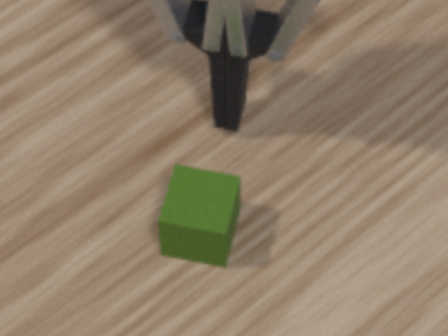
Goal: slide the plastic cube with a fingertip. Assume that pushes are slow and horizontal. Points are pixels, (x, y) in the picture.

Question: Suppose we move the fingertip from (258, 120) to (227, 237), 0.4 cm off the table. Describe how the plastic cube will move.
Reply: It slides, and turns clockwise by about 45° (seen from above).
